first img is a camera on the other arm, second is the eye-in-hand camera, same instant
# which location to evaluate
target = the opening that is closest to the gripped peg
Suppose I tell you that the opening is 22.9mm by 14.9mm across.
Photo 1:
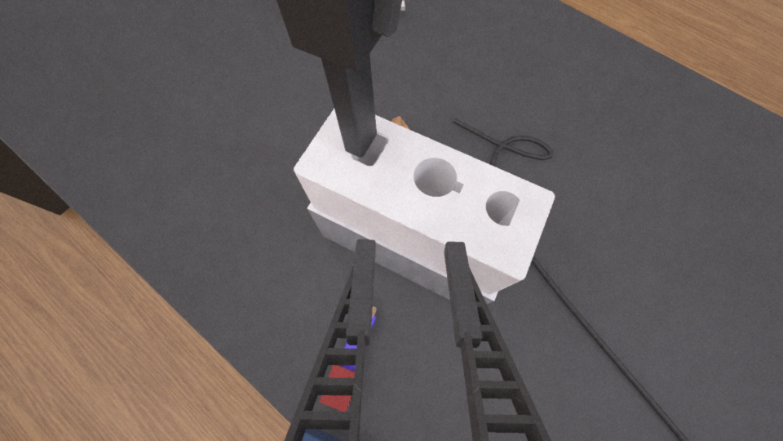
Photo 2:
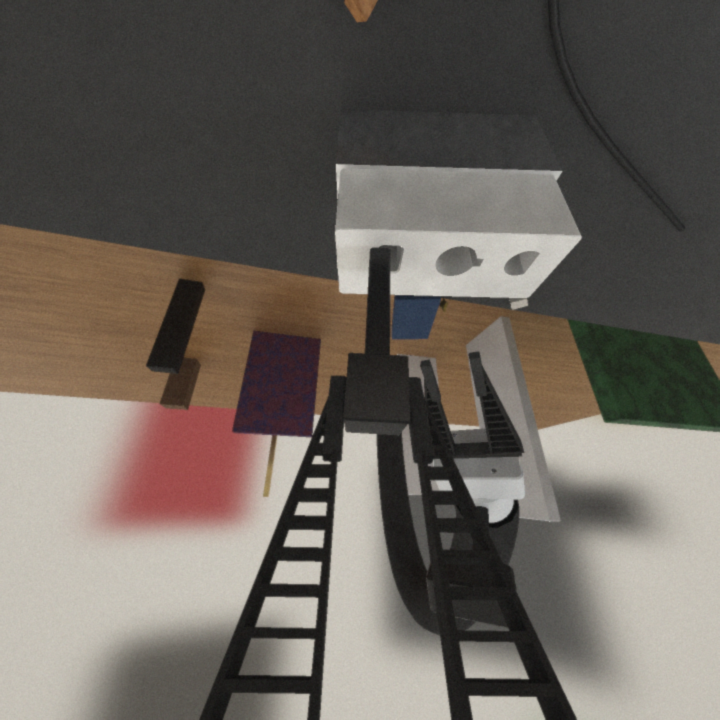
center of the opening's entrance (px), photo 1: [370, 147]
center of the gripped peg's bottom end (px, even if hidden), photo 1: [361, 142]
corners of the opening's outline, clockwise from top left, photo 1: [368, 128], [389, 138], [372, 166], [350, 157]
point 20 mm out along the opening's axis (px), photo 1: [368, 128]
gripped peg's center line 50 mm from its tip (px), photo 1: [351, 84]
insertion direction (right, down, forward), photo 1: [-0.01, 0.34, 0.94]
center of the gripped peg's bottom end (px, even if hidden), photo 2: [379, 259]
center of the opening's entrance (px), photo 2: [389, 260]
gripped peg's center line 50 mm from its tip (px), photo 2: [377, 323]
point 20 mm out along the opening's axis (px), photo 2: [389, 283]
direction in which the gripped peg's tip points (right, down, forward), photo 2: [0.05, -0.90, 0.43]
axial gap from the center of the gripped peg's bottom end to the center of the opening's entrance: 0.3 mm
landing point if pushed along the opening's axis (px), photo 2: [379, 259]
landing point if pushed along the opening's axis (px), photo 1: [361, 142]
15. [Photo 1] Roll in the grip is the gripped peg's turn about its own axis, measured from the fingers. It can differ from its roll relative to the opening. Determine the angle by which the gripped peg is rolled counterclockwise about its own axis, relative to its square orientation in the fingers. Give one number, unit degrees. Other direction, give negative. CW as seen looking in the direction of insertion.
0.0
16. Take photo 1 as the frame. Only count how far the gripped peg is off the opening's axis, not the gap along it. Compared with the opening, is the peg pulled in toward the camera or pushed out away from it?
Pushed out
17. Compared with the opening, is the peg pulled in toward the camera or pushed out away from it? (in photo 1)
Pushed out
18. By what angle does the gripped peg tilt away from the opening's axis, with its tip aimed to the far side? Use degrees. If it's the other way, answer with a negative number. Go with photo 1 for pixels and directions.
-1.0
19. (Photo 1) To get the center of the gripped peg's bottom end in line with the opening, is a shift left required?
no
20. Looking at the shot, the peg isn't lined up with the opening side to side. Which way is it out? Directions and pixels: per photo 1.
Left
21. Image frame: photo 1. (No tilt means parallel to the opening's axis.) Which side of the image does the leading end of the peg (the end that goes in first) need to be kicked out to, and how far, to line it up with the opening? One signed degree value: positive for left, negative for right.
1.6°
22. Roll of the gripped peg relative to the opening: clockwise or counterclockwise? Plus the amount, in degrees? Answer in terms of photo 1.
0.0°
